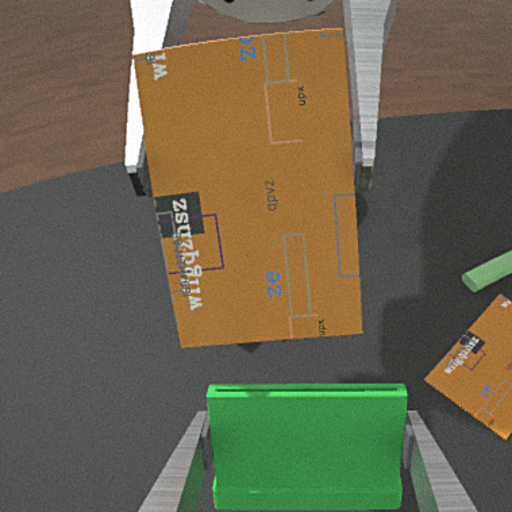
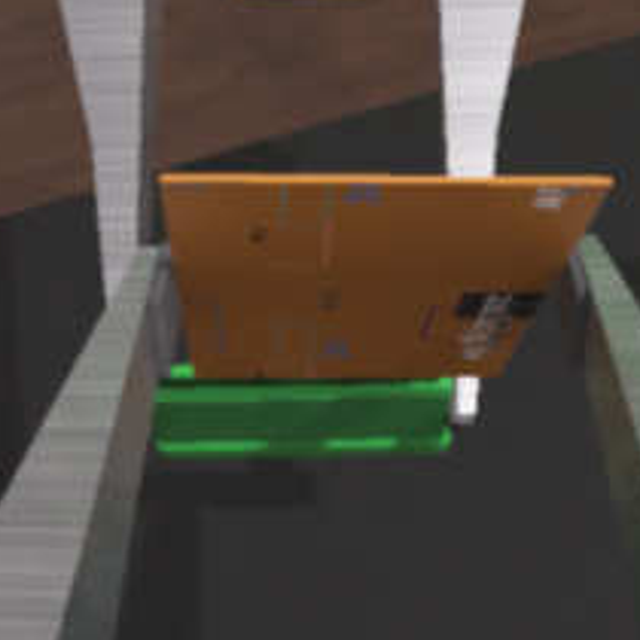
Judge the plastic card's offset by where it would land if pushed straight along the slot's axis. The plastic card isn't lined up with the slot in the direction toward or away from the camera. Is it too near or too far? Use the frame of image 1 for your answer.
Too far
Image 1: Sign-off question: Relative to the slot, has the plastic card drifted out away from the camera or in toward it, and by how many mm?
Out away from the camera, 4 mm
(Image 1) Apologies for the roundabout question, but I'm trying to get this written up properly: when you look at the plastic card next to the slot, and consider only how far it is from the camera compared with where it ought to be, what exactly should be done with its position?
Move it closer to the camera
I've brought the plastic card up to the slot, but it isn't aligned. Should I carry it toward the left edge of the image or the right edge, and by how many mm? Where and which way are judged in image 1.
The right edge, 11 mm
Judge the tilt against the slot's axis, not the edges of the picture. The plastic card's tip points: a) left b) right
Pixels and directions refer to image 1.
b
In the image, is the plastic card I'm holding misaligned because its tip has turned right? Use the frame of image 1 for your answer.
Yes
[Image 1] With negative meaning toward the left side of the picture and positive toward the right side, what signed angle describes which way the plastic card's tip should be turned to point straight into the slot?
-5°
